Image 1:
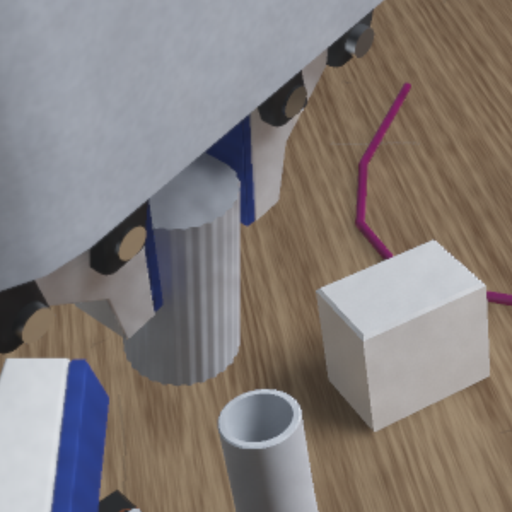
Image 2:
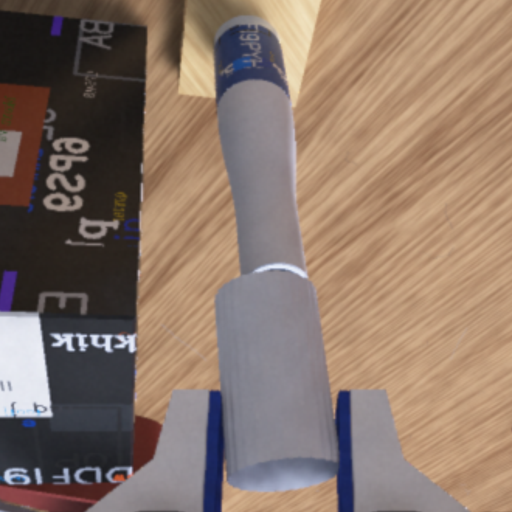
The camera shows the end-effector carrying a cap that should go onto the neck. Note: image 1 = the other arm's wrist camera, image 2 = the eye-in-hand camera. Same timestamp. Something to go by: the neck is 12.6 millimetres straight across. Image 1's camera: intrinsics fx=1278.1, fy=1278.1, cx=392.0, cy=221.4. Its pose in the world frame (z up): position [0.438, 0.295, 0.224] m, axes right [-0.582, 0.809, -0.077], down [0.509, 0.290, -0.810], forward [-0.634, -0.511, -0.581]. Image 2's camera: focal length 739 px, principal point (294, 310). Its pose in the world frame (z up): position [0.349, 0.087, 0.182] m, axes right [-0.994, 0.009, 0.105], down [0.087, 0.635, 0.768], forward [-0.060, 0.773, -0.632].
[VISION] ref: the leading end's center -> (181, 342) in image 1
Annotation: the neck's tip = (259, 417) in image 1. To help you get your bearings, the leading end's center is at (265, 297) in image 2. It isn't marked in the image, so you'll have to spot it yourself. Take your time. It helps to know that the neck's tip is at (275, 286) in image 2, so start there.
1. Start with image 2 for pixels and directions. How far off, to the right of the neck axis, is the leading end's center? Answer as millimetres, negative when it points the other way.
-1.9
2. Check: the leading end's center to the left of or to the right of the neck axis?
Left
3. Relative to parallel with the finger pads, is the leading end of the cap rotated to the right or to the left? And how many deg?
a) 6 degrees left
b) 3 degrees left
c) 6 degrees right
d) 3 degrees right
a
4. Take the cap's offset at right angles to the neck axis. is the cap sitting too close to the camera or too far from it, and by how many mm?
too close to the camera, 11.0 mm
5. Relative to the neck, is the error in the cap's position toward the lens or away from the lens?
Toward the lens
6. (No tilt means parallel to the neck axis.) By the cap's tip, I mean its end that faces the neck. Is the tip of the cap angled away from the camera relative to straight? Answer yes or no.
no
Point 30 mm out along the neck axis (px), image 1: (228, 257)
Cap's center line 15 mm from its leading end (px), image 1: (179, 268)
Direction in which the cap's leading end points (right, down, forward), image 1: [-0.08, 0.74, 0.66]
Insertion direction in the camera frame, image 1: [0.08, 0.81, 0.58]
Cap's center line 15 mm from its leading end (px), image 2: (274, 380)
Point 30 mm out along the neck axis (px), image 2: (291, 426)
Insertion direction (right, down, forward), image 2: [-0.10, -0.77, 0.63]
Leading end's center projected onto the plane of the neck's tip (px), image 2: (260, 246)
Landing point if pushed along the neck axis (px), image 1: (195, 400)
